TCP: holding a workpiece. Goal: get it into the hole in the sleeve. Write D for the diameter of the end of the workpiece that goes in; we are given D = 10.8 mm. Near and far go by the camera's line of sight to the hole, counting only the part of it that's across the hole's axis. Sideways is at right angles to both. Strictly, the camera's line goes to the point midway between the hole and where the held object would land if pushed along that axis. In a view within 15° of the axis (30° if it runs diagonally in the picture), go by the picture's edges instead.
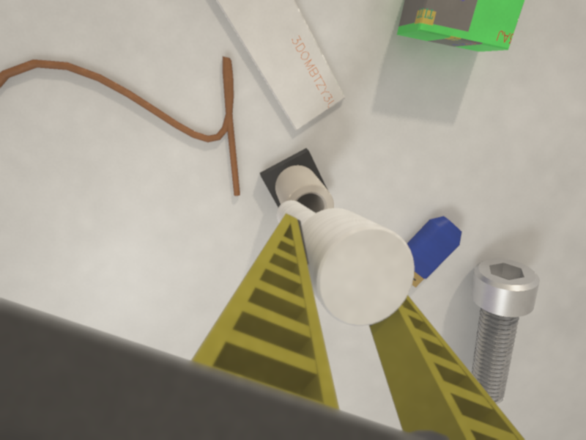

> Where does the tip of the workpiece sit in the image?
x=290, y=214

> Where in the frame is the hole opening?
x=309, y=208

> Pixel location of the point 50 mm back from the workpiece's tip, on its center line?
x=336, y=252

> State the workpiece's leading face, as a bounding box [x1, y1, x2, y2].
[276, 200, 304, 228]

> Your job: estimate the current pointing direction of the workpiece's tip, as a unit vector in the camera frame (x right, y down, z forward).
[-0.24, -0.20, 0.95]

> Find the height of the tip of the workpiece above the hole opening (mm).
3.3 mm

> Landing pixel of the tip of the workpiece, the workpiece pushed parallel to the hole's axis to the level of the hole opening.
x=289, y=211

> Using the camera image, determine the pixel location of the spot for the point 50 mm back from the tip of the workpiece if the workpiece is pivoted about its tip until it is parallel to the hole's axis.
x=322, y=287

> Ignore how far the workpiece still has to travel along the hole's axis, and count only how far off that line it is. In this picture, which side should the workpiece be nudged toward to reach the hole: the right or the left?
It should be nudged toward the right.

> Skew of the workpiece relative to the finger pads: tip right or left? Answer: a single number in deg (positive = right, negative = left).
0

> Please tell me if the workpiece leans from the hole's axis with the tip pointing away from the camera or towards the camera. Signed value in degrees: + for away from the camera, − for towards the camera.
8

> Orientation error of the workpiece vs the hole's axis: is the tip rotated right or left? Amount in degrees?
left, 8°

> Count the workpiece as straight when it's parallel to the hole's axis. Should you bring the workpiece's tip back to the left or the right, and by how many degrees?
The right, 8°
